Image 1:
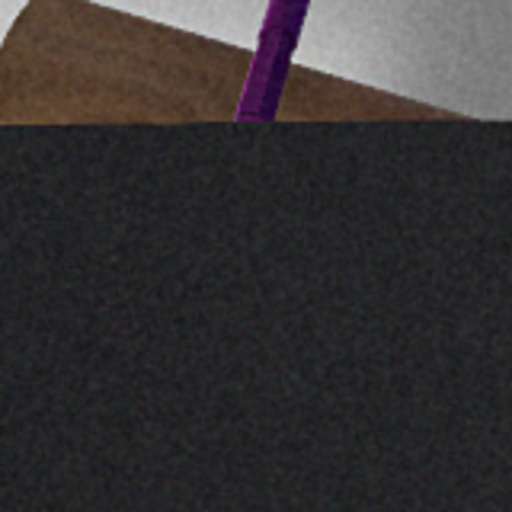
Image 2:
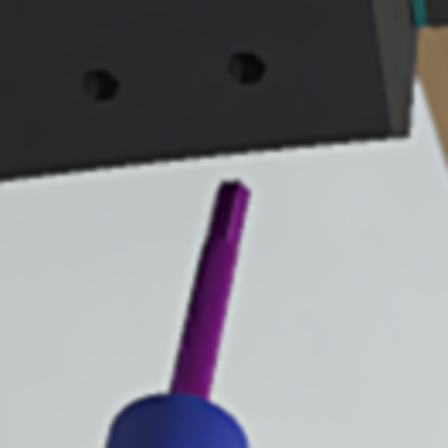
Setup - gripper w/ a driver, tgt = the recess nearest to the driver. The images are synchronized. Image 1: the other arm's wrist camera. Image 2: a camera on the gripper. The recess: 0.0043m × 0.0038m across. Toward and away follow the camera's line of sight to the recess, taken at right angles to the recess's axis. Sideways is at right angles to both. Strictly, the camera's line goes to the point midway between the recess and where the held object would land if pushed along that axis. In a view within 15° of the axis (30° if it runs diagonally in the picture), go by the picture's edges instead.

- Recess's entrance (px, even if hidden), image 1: (199, 272)
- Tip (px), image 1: (252, 126)
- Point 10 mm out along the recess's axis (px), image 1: (226, 173)
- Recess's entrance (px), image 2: (246, 68)
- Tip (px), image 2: (233, 191)
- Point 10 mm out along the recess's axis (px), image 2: (234, 120)
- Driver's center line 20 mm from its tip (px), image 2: (204, 322)
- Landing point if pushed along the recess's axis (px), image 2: (253, 93)
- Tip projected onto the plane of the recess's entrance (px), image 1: (206, 298)
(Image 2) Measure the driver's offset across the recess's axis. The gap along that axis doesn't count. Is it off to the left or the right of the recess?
right
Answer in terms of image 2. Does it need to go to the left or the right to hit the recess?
left
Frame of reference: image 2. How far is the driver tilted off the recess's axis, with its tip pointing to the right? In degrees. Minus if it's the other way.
1
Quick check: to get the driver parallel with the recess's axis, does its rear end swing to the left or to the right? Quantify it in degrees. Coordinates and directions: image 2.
1 deg right
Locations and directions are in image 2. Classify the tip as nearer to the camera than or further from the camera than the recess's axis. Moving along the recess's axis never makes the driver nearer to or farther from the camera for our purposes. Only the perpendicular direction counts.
Further
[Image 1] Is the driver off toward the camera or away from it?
away
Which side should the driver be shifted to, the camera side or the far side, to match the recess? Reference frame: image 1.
The camera side, 2.9 mm.
